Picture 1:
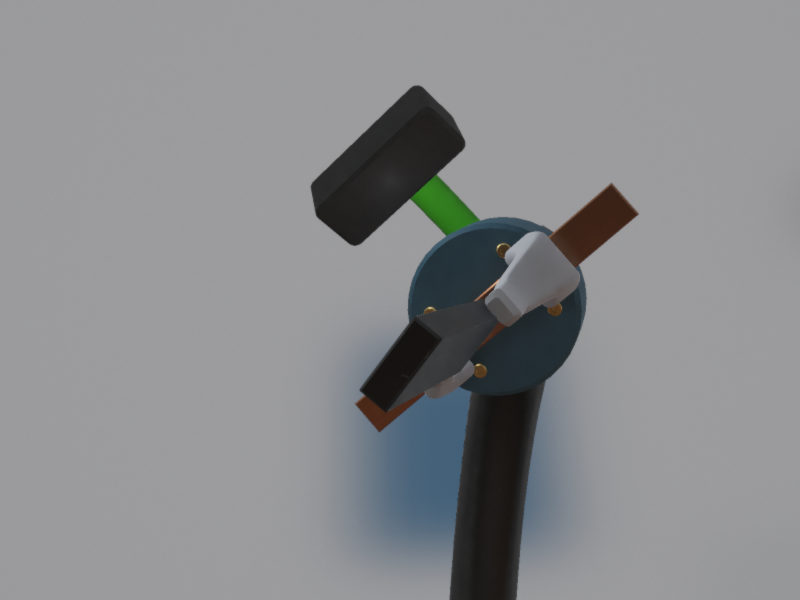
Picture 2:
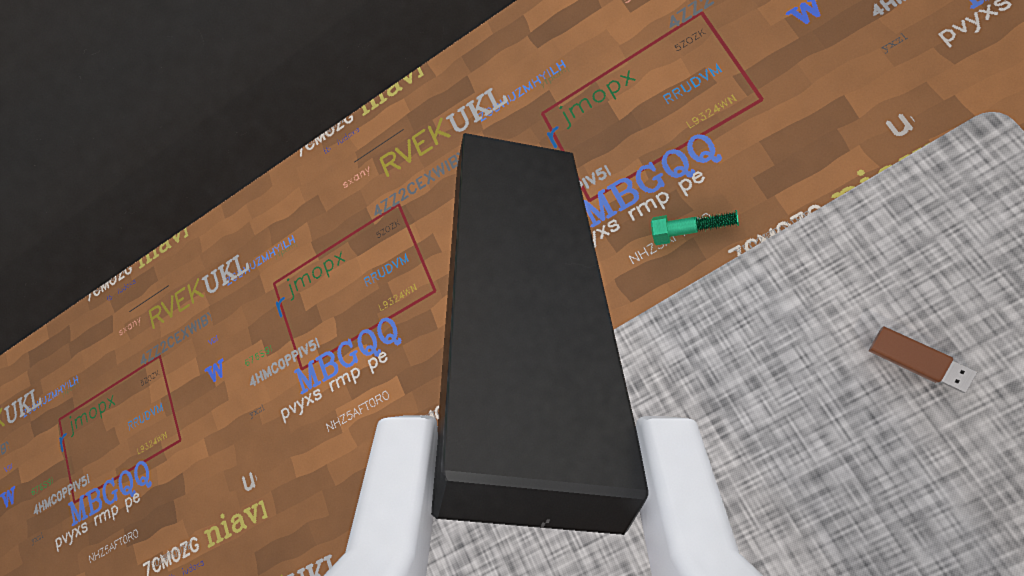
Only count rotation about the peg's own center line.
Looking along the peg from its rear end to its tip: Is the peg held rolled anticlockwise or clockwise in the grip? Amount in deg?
clockwise, 12 deg
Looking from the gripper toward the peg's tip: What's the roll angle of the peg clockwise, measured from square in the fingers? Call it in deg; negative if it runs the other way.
+12
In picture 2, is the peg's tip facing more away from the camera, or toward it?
away
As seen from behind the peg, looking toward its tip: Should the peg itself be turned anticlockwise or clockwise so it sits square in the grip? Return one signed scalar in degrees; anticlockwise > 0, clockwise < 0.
+12
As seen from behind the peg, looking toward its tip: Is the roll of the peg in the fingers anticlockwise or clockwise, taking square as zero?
clockwise
